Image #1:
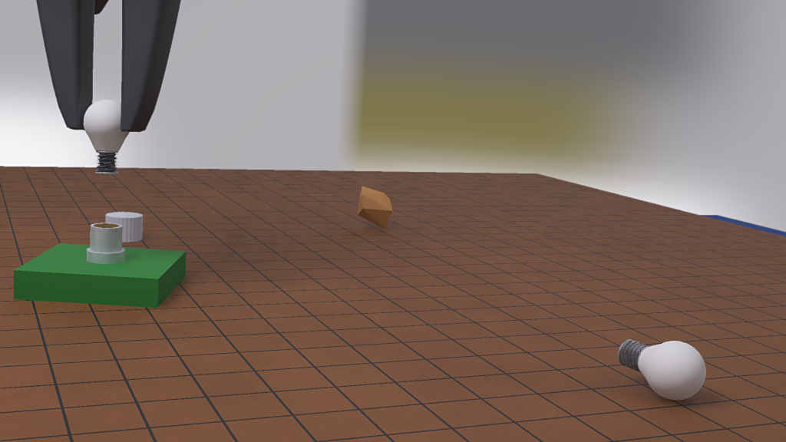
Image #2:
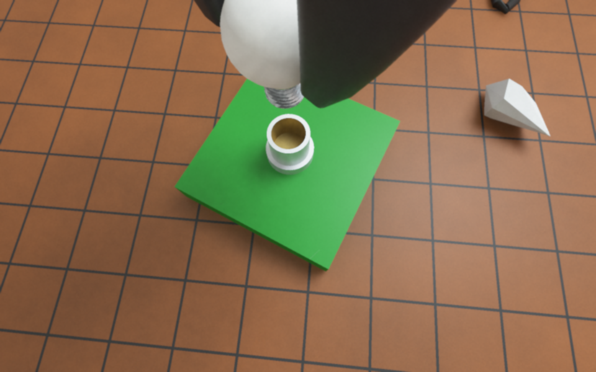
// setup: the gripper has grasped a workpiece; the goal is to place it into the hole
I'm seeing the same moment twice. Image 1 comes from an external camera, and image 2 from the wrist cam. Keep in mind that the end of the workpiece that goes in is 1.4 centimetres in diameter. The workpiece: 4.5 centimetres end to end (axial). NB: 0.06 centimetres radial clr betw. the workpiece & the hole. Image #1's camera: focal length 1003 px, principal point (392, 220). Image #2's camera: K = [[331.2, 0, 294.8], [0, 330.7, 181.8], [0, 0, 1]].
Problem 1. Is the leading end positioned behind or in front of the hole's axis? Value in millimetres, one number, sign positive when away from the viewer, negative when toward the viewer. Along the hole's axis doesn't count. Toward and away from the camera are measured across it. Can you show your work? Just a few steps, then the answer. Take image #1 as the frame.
Image #1: leading end at (106, 173), hole at (106, 225)
Image #2: leading end at (285, 91), hole at (288, 133)
Let g be the gap along the axis, d the offset away from image #1's camera, and s the offset to the right in image #1
s ≈ -0.4 mm
In image #1 it looks 31.5 mm out along the axis: 0.98 g + 0.18 d = 31.5
In image #2 it looks 14.2 mm out along the axis: 0.45 g - 0.85 d + 0.27 s = 14.2
Solving: g = 32.1 mm, d = 0.2 mm
Answer: 0.2

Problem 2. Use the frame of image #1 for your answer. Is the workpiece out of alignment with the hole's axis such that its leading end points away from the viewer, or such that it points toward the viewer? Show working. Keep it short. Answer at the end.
If it were straight, the workpiece would be seen about 82° from end-on
It's seen about 88° from end-on
Its tail end leans 88 - 82 = 6° away from the viewer, so its leading end points toward the viewer
Answer: Toward
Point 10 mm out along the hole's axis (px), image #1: (106, 209)
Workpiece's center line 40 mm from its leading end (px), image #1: (107, 107)
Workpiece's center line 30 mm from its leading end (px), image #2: (277, 32)
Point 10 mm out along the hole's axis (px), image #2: (287, 122)
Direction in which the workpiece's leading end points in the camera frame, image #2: [0.04, 0.23, 0.97]
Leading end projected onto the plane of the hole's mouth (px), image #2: (289, 133)
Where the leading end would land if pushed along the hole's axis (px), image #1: (105, 225)

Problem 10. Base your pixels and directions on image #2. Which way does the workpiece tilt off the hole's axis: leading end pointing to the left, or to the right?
Right

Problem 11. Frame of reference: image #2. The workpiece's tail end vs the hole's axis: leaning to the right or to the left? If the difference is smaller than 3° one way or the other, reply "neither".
neither

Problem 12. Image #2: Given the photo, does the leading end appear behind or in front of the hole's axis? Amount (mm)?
In front, 0.3 mm
